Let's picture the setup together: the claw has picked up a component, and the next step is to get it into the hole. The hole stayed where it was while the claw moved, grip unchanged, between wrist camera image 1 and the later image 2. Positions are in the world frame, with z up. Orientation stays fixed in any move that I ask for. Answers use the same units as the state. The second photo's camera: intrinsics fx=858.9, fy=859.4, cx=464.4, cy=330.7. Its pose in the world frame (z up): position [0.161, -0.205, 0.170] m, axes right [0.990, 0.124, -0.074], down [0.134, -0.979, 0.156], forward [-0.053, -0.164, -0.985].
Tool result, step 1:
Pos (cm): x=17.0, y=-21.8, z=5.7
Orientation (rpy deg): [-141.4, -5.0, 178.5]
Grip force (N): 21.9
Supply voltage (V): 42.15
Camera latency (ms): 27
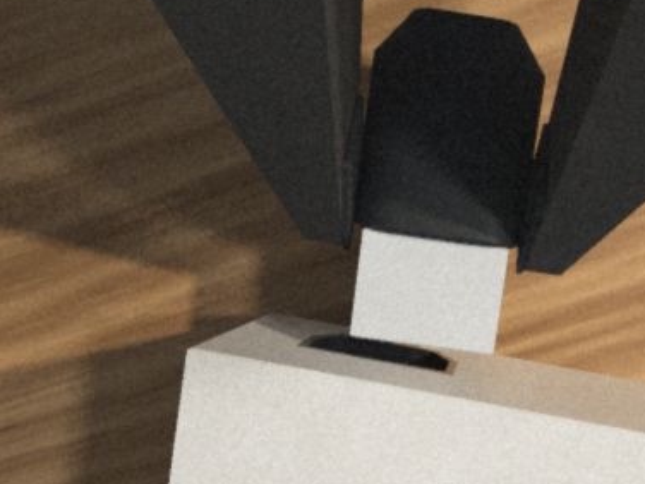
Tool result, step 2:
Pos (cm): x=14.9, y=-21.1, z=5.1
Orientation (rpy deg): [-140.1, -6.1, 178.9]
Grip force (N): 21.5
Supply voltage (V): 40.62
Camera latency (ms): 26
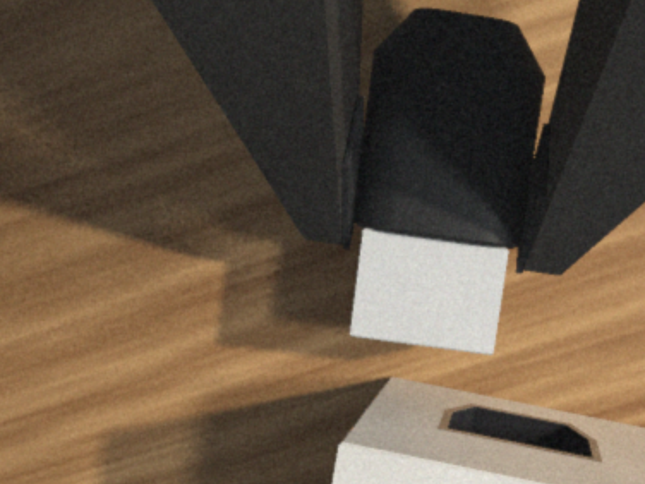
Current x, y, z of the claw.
x=14.9, y=-21.1, z=5.1

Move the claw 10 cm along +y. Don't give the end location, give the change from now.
x=0.0, y=10.0, z=0.0

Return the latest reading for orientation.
[-140.1, -6.1, 178.9]

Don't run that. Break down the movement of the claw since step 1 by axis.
x=-2.1, y=0.7, z=-0.6
